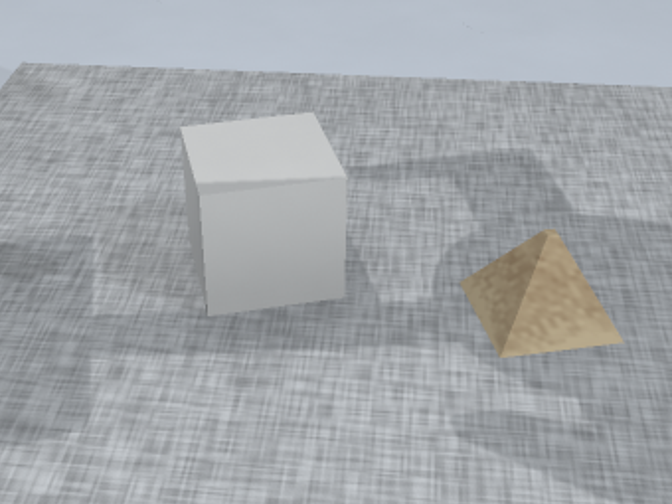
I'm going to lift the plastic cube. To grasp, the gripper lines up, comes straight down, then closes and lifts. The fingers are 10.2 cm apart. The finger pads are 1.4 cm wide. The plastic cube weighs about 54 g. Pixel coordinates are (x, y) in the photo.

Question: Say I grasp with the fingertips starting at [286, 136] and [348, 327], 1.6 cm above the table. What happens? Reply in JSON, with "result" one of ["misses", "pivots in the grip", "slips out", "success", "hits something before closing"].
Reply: {"result": "success"}
